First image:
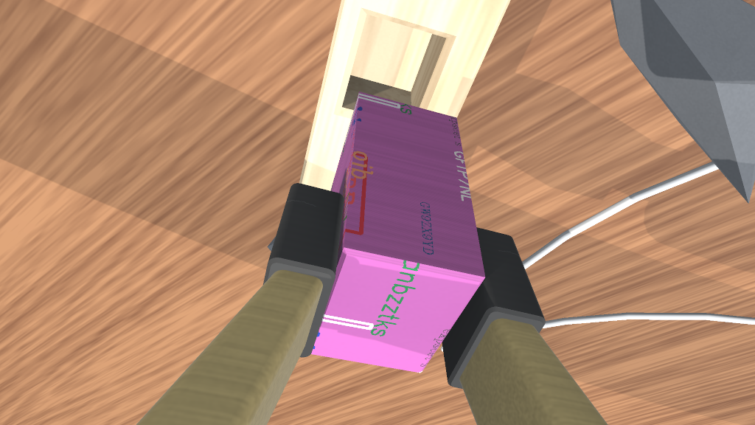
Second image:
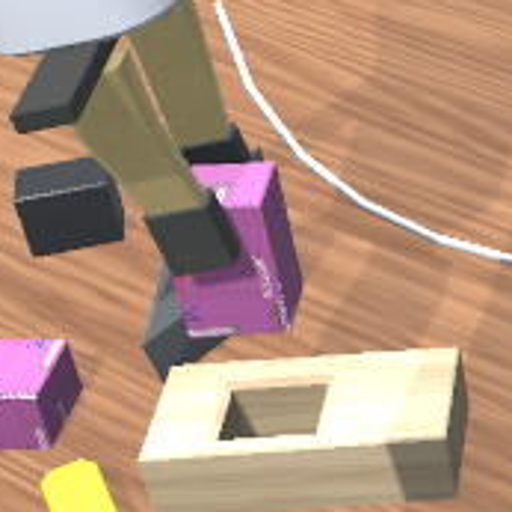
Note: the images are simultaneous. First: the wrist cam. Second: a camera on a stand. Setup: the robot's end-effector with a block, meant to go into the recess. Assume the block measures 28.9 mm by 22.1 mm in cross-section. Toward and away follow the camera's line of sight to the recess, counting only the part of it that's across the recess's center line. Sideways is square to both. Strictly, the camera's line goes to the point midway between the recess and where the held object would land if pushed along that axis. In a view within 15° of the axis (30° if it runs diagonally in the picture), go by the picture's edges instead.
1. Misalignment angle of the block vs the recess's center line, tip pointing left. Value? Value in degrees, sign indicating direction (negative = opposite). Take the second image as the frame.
0
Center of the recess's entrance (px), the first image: x=391, y=77
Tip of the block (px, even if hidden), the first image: x=389, y=155
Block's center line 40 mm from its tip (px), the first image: x=388, y=289
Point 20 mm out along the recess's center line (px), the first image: x=390, y=113
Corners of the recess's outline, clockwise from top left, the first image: x=366, y=17, x=446, y=41, x=412, y=129, x=341, y=110
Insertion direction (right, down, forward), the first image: [0.03, -0.67, 0.74]
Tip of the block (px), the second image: x=248, y=312
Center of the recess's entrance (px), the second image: x=272, y=407
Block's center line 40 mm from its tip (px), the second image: x=220, y=203
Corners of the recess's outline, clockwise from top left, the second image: x=231, y=385, x=327, y=378, x=314, y=429, x=215, y=436
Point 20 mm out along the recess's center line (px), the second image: x=259, y=358
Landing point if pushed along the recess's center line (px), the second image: x=273, y=407
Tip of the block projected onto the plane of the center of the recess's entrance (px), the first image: x=391, y=78
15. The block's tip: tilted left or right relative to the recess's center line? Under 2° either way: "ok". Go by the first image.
ok
